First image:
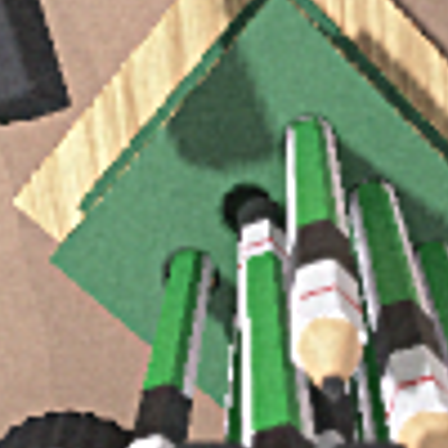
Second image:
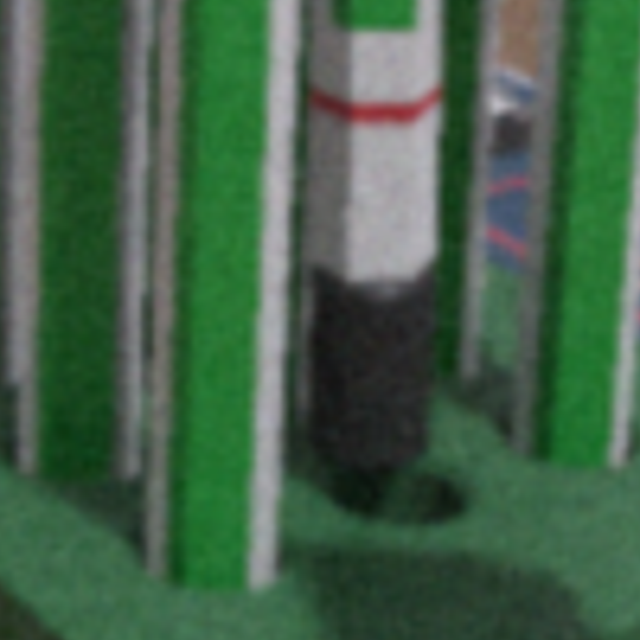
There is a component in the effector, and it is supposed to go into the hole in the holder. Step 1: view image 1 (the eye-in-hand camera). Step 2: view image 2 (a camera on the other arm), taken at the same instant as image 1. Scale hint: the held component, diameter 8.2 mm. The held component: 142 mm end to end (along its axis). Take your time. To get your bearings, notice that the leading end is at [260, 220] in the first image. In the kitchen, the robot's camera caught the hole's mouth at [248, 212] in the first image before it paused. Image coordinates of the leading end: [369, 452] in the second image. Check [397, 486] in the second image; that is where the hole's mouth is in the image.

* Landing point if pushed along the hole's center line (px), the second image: [367, 476]
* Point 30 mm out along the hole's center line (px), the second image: [422, 63]
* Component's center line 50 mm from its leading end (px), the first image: [268, 318]
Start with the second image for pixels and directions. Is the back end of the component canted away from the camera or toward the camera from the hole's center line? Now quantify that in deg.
Away, 0.1°
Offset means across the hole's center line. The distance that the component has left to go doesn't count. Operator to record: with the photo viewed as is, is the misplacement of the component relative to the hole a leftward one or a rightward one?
Leftward
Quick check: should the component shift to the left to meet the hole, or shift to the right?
It should shift to the right.
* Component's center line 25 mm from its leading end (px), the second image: [374, 102]
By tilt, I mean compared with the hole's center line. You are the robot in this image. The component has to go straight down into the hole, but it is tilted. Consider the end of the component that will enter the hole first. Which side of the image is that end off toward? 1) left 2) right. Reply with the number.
2
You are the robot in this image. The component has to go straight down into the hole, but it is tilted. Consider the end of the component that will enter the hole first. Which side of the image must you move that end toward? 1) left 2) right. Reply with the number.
1
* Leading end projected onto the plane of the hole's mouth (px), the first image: [260, 217]
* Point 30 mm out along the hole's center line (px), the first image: [244, 265]
